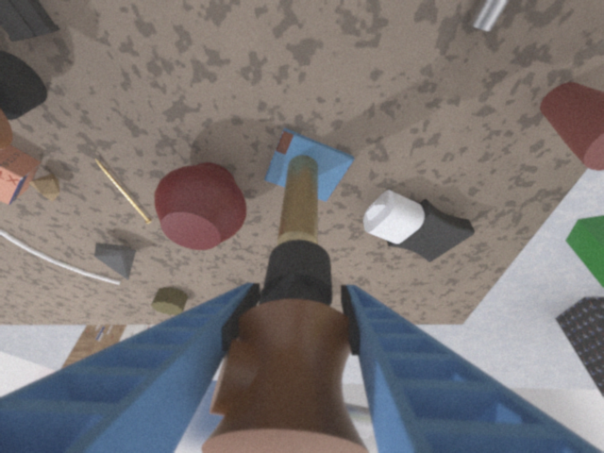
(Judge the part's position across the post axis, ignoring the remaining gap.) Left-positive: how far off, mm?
-2 mm

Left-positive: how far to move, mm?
2 mm

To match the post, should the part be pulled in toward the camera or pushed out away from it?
Pushed out

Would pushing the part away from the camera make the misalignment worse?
No

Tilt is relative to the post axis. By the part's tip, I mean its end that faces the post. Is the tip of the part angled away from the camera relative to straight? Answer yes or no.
yes

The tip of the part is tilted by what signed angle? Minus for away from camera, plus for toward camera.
-10°

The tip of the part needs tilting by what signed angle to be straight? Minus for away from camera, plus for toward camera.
+10°
